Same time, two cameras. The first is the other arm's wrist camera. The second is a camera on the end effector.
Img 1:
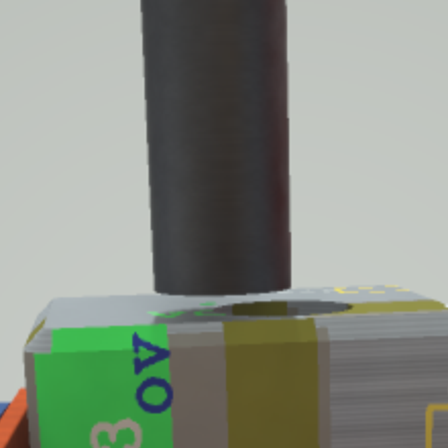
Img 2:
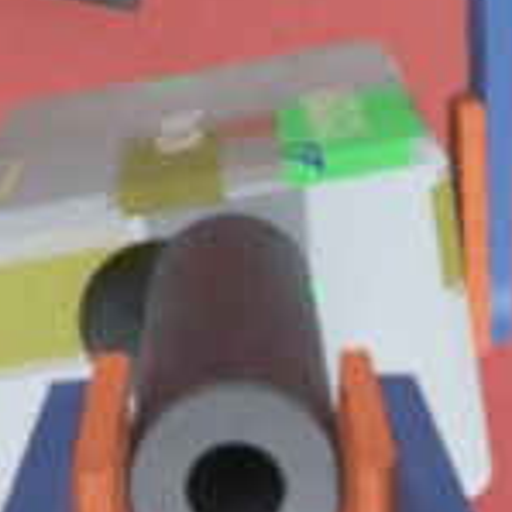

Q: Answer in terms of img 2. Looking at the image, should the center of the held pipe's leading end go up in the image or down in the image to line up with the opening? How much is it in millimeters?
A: Down, 3 mm

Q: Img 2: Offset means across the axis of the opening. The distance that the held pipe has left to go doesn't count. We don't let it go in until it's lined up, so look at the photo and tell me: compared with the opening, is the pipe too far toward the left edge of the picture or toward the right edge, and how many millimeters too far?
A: Toward the right edge, 6 mm

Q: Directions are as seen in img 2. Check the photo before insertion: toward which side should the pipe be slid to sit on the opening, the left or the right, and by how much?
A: The left, 6 mm
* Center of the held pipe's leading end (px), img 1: [222, 288]
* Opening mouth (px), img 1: [283, 307]
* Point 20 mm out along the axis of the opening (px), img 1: [279, 117]
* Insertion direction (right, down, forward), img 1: [0.02, 0.97, 0.25]
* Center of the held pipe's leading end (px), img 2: [231, 294]
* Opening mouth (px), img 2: [162, 321]
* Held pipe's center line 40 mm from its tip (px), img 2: [234, 440]
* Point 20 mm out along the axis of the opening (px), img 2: [155, 387]
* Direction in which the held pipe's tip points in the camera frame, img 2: [-0.02, -0.38, 0.92]
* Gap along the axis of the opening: 3 mm
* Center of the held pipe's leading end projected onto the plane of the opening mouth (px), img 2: [231, 287]
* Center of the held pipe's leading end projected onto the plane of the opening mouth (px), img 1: [223, 312]

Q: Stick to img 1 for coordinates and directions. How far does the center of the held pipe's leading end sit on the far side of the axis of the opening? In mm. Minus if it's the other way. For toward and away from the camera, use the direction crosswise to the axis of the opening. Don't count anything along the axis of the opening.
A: -3
